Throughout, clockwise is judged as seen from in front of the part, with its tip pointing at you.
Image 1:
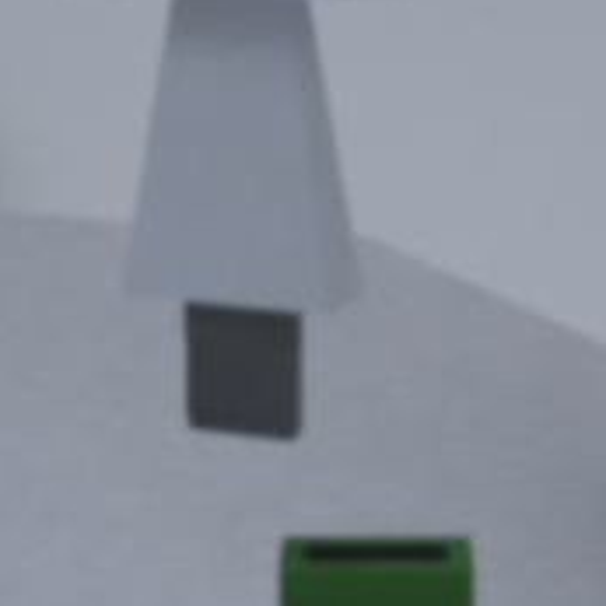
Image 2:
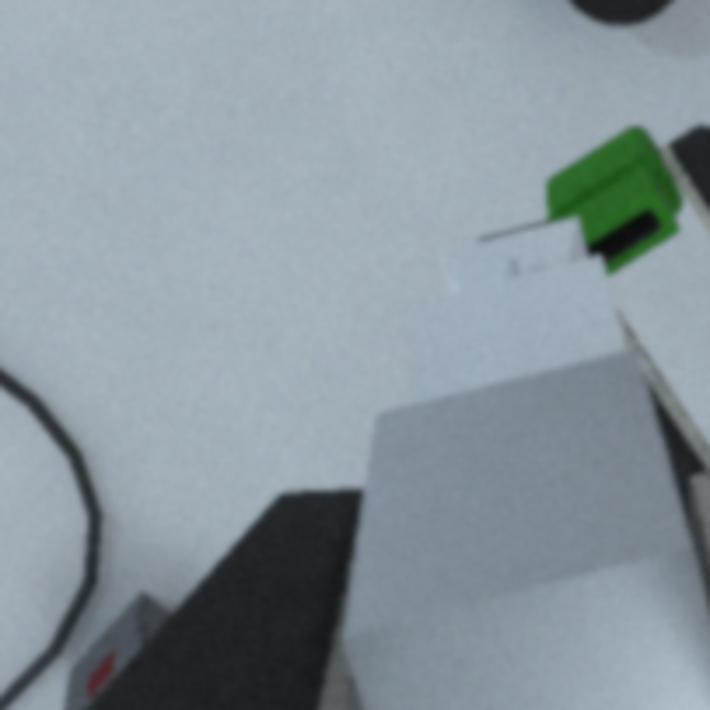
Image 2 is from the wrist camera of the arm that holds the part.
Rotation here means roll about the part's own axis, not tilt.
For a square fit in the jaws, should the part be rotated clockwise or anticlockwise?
anticlockwise

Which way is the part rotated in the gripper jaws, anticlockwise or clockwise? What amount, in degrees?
13.0° clockwise
